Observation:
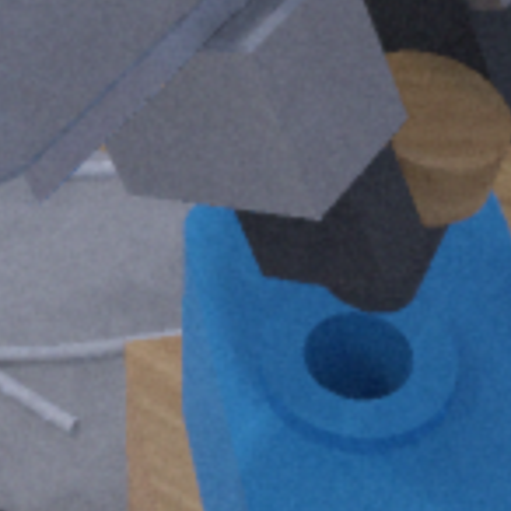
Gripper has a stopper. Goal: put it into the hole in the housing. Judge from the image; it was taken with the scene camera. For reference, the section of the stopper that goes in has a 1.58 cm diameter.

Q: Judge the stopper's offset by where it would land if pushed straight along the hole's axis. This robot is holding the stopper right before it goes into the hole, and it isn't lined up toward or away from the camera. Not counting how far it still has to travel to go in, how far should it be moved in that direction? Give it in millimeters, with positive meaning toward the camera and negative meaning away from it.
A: -3.0 mm

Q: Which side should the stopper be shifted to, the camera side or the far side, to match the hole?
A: The far side, 3.0 mm.

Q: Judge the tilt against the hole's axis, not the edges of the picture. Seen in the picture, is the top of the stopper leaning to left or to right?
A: right

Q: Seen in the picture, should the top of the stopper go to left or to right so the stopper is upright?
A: left

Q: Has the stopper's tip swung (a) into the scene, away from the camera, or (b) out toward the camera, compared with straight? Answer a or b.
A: b

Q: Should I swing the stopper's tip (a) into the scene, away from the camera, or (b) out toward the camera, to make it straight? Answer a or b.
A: a
